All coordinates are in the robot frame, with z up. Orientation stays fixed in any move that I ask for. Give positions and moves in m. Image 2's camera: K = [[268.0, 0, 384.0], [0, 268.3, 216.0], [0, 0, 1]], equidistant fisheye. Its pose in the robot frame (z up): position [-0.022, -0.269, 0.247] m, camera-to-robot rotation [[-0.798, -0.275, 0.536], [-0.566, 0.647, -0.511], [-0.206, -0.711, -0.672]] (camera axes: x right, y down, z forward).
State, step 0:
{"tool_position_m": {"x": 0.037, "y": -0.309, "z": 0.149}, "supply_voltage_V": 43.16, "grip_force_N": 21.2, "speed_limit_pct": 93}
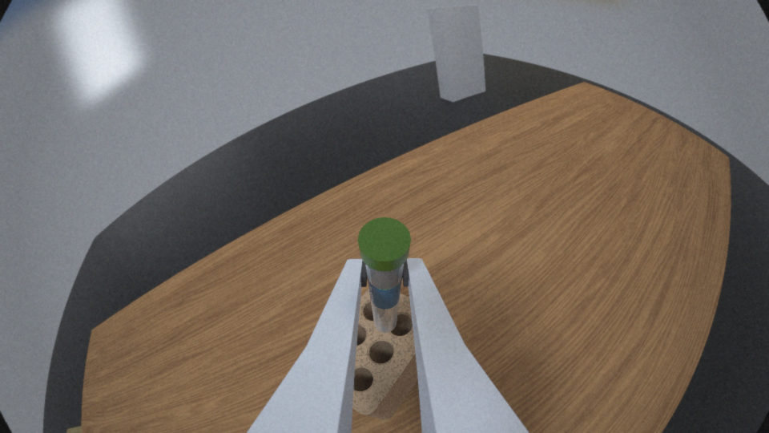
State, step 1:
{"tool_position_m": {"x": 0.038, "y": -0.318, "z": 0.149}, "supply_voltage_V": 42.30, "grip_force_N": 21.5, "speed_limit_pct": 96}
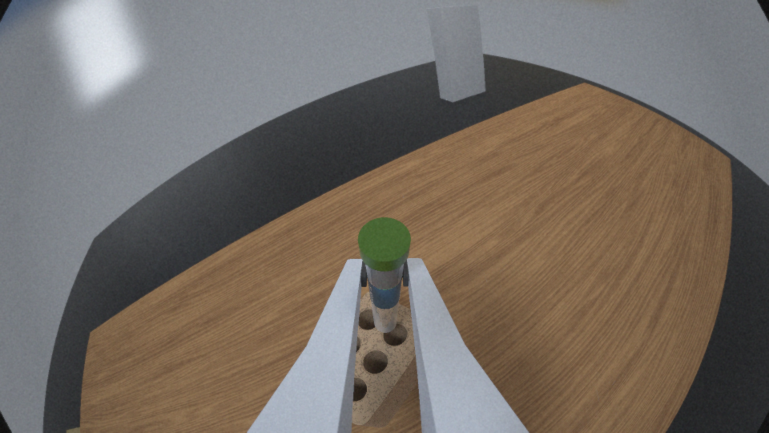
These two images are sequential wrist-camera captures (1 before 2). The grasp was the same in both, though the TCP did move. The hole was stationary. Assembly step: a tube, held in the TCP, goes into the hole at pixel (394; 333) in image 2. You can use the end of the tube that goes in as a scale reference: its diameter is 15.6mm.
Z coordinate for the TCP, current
0.149
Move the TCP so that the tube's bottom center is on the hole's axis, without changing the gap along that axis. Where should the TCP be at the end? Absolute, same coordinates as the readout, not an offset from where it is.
{"x": 0.031, "y": -0.316, "z": 0.149}
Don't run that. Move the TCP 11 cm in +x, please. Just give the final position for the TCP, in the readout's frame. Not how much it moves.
{"x": 0.148, "y": -0.318, "z": 0.149}
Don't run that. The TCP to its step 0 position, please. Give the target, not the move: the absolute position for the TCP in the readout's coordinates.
{"x": 0.037, "y": -0.309, "z": 0.149}
